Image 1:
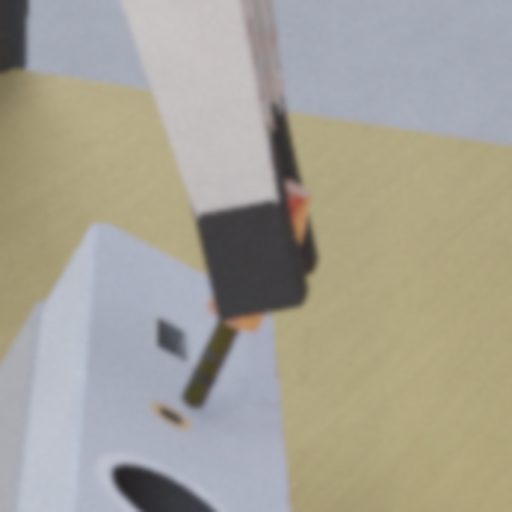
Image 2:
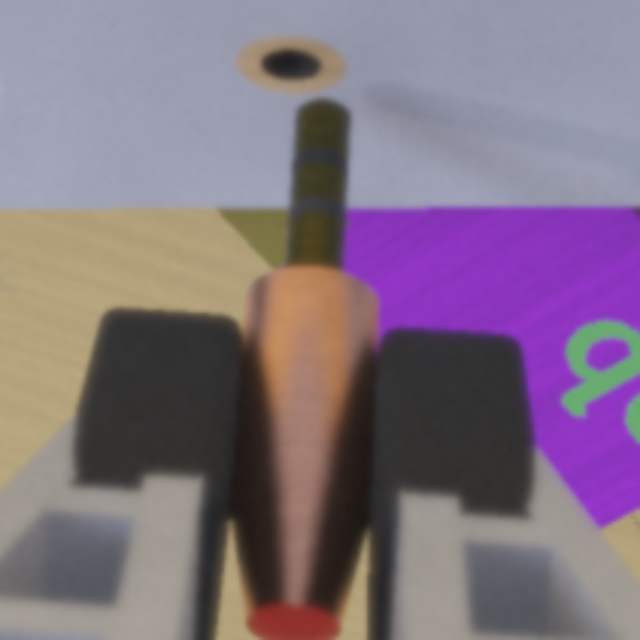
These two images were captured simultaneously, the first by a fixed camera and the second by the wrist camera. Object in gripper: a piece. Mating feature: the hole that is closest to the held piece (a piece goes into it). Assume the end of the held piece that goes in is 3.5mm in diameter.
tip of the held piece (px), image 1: [190, 404]
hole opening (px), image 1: [171, 416]
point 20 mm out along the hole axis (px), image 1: [244, 297]
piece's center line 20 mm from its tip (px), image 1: [251, 279]
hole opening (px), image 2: [291, 64]
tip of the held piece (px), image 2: [323, 109]
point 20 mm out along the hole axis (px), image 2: [270, 361]
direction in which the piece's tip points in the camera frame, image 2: [0.07, -0.75, 0.65]
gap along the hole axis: 2 mm
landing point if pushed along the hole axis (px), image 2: [325, 79]
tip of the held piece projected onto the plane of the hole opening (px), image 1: [183, 417]
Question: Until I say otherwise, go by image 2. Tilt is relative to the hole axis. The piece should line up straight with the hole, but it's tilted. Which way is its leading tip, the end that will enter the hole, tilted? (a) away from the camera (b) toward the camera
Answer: a
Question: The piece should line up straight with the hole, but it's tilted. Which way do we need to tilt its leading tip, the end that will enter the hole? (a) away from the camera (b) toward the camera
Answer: b
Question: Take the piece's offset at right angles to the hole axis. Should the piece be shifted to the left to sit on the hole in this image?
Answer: Yes
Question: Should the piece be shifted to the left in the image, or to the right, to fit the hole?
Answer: It should be shifted to the left.
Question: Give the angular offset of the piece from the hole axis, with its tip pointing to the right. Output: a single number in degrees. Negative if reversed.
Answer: 0
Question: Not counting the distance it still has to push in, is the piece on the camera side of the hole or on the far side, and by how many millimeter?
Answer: On the far side, 2 mm.
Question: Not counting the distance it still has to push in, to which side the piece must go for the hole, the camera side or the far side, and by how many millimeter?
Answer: To the camera side, 2 mm.
